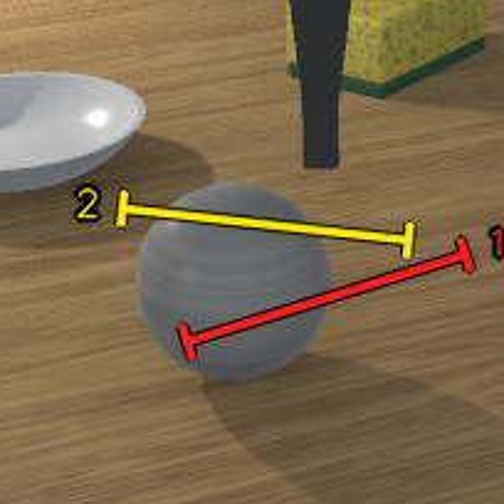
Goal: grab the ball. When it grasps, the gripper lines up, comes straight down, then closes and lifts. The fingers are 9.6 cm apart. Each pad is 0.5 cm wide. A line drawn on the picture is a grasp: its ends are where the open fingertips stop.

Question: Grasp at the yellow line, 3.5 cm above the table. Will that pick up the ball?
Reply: No
